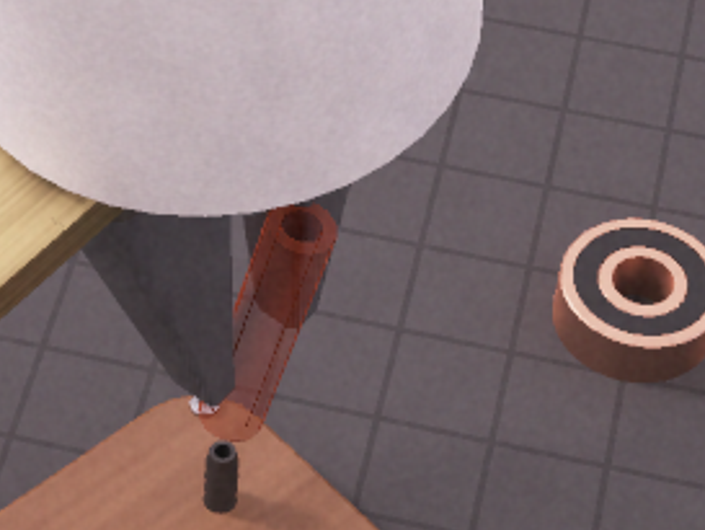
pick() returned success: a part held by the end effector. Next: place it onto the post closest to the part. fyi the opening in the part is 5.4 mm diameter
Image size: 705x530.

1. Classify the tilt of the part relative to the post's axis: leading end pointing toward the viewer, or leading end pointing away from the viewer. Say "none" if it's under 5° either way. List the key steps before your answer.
If it were straight, the part would be seen about 36° from end-on
It's seen about 39° from end-on
Its top leans 39 - 36 = 3° away from the viewer, so its leading end points toward the viewer
=> none
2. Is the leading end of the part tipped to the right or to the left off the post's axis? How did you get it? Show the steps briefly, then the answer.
Leading end at (230, 416)
30 mm back along its center line: (281, 280)
If it were straight, that would be at (237, 280)
The difference has a component of 43.7 px to the right
At about 7.67 px/mm, that's 43.7 / 7.67 = 5.7 mm
Its top leans asin(5.7 / 30) = 11° that way, so its leading end points to the left
=> Left
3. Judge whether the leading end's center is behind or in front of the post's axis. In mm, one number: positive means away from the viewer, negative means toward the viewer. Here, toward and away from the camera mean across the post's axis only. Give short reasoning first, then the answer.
Leading end at (230, 416), post at (222, 451)
Gap along the axis ≈ 10.9 mm
Pushed straight on, it lands at (227, 460)
Its miss has a component of 9.2 px toward the viewer
Scale that way ≈ 5.72 px/mm
Offset = 9.2 / 5.72 = 1.6 mm
=> -1.6
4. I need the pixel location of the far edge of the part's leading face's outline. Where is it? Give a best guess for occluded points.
(231, 390)
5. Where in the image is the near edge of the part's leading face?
(228, 442)
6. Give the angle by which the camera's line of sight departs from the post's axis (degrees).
35°
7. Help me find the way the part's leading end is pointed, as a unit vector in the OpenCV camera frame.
[-0.21, 0.61, 0.77]
